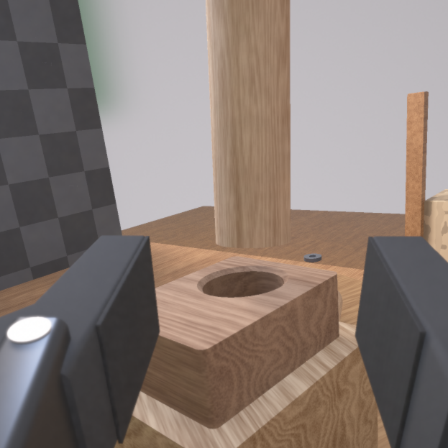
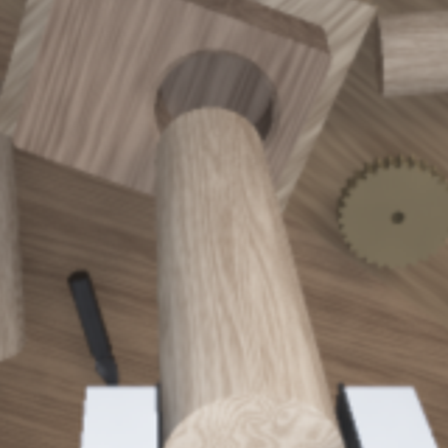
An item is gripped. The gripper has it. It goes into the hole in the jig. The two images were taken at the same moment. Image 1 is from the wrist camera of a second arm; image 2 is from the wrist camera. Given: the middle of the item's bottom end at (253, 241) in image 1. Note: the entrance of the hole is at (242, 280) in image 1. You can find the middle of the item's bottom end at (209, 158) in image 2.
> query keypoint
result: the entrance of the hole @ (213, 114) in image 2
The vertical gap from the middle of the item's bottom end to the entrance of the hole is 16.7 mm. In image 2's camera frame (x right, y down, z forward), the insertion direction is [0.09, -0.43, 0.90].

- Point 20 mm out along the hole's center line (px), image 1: (237, 233)
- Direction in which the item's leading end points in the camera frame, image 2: [-0.02, -0.46, 0.89]
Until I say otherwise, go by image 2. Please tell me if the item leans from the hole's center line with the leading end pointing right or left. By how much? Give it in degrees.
6.2° left
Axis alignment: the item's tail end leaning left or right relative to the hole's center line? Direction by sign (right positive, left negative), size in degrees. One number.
+6.2
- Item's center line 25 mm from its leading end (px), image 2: (215, 201)
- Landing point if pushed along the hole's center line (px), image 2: (211, 135)
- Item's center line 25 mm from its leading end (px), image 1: (251, 176)
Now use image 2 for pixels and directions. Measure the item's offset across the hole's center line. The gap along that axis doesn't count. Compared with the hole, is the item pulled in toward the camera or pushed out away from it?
Pushed out
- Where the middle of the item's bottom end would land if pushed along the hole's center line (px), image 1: (256, 281)
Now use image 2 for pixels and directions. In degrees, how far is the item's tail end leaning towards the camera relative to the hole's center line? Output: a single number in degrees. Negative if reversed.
-1.3
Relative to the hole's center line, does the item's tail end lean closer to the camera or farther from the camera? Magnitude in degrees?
1.3° farther
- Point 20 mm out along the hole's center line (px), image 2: (210, 140)
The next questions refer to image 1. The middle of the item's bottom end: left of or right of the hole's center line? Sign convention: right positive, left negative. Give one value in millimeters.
+5.8
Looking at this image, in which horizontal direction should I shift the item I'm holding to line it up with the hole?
To the left.
